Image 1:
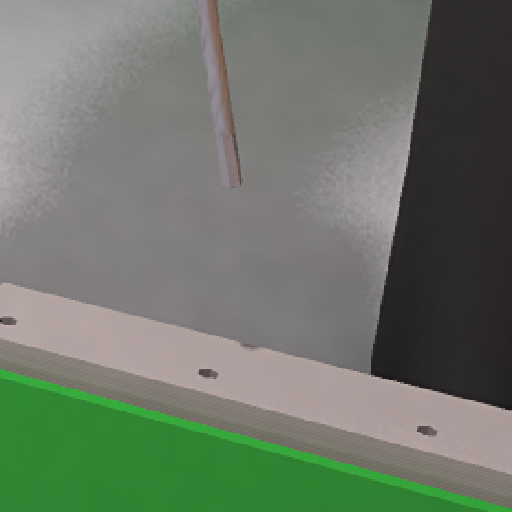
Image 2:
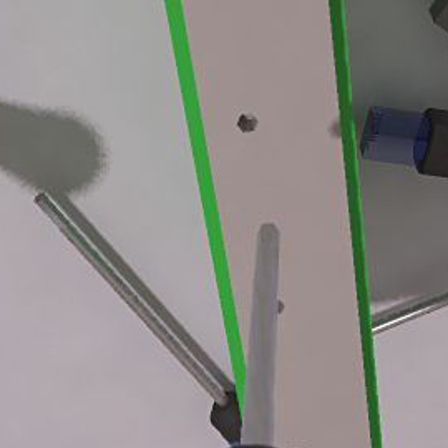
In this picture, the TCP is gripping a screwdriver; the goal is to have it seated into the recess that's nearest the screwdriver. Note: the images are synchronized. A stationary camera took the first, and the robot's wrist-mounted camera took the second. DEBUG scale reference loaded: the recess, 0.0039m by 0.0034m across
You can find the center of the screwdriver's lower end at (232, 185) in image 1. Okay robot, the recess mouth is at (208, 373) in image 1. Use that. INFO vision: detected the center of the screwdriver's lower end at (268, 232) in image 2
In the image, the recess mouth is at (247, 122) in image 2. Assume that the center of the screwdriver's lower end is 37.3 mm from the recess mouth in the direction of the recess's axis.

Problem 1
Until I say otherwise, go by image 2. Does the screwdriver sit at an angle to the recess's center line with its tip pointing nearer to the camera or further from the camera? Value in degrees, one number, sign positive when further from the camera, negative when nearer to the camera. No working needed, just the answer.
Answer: +15
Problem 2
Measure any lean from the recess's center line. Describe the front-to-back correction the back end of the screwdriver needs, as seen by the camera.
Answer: Leaning away from the camera
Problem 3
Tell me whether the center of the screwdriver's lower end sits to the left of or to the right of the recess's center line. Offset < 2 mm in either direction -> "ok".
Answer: ok
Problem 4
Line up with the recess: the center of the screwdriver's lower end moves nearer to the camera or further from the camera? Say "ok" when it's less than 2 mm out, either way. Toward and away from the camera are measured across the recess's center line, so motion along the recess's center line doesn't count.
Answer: ok
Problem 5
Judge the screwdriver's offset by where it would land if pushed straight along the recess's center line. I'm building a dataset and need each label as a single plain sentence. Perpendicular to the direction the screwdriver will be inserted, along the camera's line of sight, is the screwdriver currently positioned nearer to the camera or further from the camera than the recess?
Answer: It is positioned nearer to the camera.
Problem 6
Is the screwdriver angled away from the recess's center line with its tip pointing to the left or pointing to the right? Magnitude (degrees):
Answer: 4 deg right
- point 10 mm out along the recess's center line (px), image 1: (215, 325)
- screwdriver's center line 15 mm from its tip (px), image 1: (221, 106)
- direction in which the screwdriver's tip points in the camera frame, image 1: [0.21, 0.91, 0.35]
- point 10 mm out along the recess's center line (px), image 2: (252, 151)
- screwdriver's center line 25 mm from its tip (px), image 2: (265, 288)
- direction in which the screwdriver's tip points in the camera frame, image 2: [0.00, -0.48, 0.88]
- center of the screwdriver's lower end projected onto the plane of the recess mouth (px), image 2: (249, 116)
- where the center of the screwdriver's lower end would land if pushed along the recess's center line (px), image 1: (203, 370)
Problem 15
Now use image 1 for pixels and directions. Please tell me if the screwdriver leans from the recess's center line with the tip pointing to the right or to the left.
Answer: right
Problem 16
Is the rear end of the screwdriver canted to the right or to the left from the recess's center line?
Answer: left
